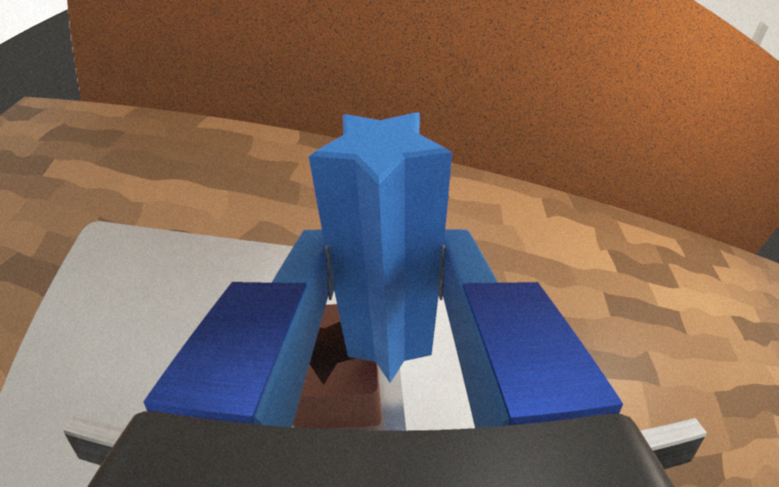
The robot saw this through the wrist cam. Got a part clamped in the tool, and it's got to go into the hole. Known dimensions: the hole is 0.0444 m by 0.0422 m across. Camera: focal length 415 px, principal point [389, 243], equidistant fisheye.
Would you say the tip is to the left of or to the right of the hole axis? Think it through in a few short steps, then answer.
Tip at [389, 345], hole at [323, 347]
Gap along the axis ≈ 7.8 mm
Pushed straight in, it lands at [390, 352]
Its miss has a component of 64.7 px to the right
Scale that way ≈ 1.82 px/mm
Offset = 64.7 / 1.82 = 35.5 mm
Answer: right
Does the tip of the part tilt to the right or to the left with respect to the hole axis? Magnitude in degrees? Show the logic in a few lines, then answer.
Tip at [389, 345]
50 mm back along its center line: [387, 287]
If it were straight, that would be at [387, 287]
The difference has a component of 0.0 px to the left
At about 2.3 px/mm, that's 0.0 / 2.3 = 0.0 mm
Its tail end leans asin(0.0 / 50) = 0° that way
Answer: 0°
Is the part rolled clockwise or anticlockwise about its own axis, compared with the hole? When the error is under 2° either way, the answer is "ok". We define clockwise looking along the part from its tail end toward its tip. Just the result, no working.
clockwise
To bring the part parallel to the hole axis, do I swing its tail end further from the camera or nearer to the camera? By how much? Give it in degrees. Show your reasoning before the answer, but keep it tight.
Tip at [389, 345]
50 mm back along its center line: [387, 287]
If it were straight, that would be at [387, 287]
The difference has a component of 0.0 px further from the camera
At about 1.83 px/mm, that's 0.0 / 1.83 = 0.0 mm
Its tail end leans asin(0.0 / 50) = 0° that way
Answer: 0°
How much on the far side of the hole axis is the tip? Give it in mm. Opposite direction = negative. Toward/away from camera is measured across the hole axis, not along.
-10.7
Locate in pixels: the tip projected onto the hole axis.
[321, 340]
